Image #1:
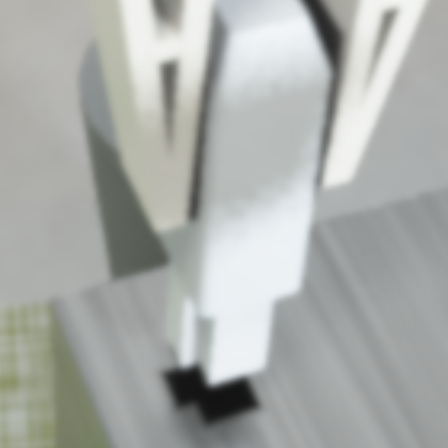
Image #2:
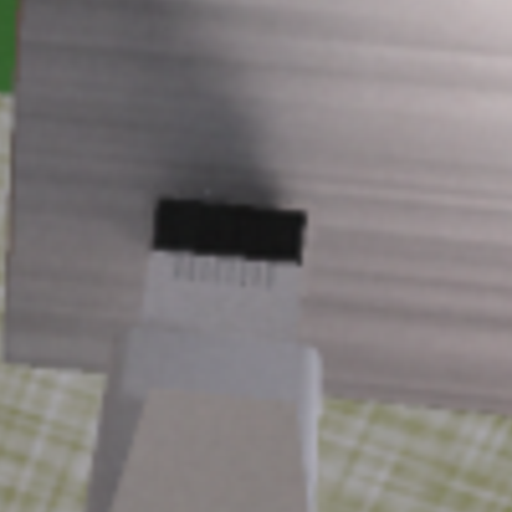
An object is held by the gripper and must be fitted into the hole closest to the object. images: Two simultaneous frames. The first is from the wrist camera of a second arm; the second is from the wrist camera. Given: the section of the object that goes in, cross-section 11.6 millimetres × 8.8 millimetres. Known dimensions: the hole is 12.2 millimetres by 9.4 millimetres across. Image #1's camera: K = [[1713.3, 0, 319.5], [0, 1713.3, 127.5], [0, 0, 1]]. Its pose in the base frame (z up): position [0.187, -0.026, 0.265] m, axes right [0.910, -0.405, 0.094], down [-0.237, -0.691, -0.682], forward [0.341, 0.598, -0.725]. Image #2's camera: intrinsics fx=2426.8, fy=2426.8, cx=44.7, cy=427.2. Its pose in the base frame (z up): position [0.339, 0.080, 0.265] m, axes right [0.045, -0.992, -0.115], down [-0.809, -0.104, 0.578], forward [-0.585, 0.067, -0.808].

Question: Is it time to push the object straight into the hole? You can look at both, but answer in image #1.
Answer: Yes. It's lined up and straight, so slide it straight in.
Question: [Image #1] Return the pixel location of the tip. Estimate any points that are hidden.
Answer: (218, 338)
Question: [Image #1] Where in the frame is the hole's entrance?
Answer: (214, 376)
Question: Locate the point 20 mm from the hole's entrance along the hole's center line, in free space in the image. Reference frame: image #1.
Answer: (223, 271)
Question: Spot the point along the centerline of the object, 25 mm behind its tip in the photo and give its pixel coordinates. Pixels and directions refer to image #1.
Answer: (231, 195)
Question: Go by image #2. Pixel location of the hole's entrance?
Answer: (227, 242)
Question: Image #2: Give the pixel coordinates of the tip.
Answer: (222, 292)
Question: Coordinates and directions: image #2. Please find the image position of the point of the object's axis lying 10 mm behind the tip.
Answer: (214, 363)
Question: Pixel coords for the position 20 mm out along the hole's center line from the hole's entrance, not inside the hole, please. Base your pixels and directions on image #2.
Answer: (212, 381)
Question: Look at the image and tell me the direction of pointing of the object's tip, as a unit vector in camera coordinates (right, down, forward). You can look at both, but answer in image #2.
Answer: [0.11, -0.57, 0.81]
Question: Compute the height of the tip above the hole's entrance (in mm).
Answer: 8
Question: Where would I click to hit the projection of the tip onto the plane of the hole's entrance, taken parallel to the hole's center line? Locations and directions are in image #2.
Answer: (227, 242)
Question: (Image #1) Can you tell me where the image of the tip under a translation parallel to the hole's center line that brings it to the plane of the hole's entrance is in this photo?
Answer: (214, 376)
